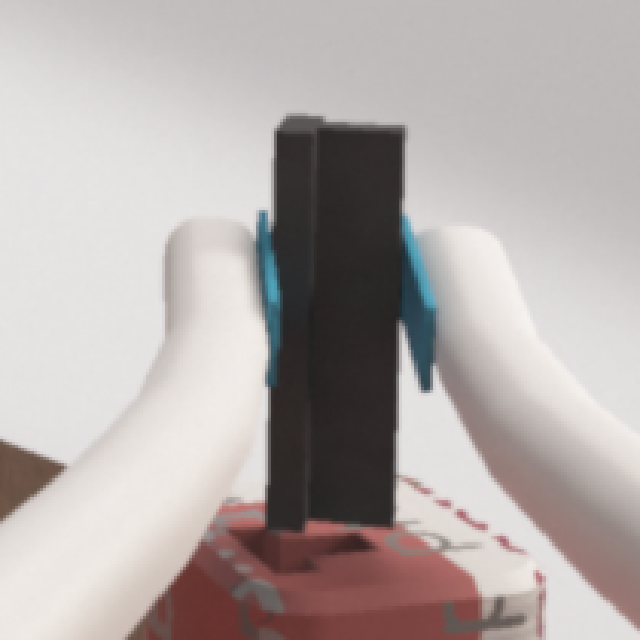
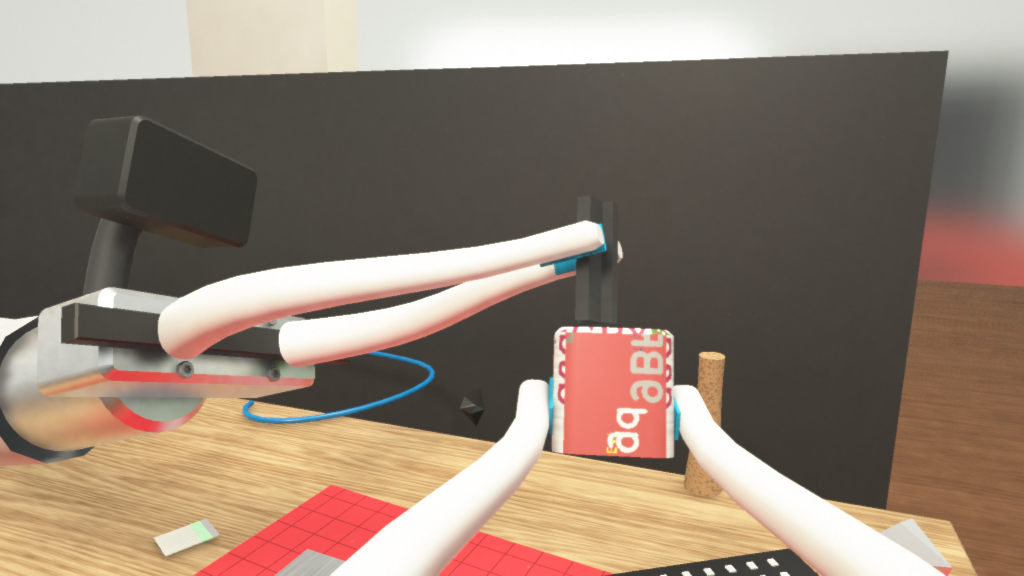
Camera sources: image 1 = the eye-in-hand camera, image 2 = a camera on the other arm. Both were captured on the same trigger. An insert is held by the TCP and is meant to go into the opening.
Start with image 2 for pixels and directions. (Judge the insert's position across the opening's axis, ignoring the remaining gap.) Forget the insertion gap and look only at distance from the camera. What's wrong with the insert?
Too close to the camera.
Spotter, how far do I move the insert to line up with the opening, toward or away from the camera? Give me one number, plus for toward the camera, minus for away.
-1.3 mm
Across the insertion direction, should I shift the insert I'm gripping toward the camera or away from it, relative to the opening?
I should shift it away from the camera.
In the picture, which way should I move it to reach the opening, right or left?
right
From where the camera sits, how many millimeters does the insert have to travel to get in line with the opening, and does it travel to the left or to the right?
1.2 mm, to the right
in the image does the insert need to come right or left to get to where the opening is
right
